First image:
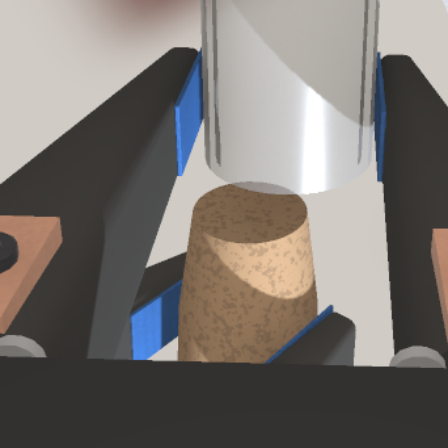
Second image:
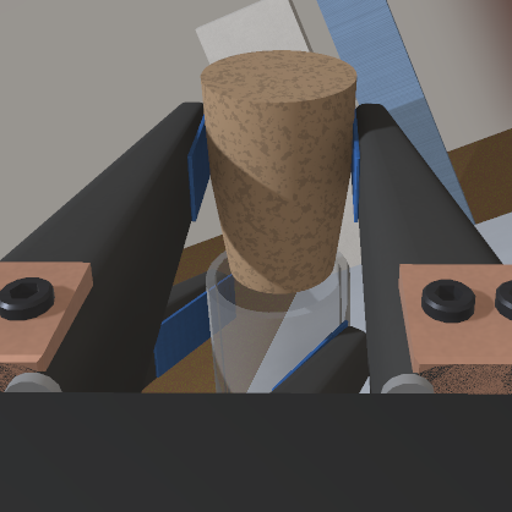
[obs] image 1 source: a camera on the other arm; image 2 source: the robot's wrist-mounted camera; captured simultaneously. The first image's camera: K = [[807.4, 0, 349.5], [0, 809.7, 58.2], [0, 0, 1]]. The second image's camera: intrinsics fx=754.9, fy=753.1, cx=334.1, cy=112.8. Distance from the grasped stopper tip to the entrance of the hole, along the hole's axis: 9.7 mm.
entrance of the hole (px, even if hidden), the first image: [289, 152]
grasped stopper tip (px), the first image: [250, 210]
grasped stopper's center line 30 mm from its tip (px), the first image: [248, 329]
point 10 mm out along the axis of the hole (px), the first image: [288, 194]
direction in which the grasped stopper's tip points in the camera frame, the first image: [0.06, -0.93, -0.36]
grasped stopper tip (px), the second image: [282, 262]
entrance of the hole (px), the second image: [278, 273]
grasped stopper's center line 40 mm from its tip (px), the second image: [279, 94]
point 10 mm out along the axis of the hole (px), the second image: [276, 237]
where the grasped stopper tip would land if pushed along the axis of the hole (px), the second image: [284, 298]
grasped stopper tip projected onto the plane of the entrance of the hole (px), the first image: [250, 168]
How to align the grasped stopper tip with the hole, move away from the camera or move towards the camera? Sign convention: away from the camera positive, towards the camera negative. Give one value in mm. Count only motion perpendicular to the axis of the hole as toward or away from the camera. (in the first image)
7
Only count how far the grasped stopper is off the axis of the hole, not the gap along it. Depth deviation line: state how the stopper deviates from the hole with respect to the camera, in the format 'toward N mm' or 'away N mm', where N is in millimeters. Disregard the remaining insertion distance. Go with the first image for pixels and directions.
toward 7 mm
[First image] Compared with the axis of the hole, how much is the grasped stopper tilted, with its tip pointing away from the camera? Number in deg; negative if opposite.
-1
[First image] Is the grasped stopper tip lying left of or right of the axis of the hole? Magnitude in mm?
left, 8 mm
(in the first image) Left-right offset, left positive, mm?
8 mm
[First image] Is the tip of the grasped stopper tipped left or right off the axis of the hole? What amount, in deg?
right, 1°
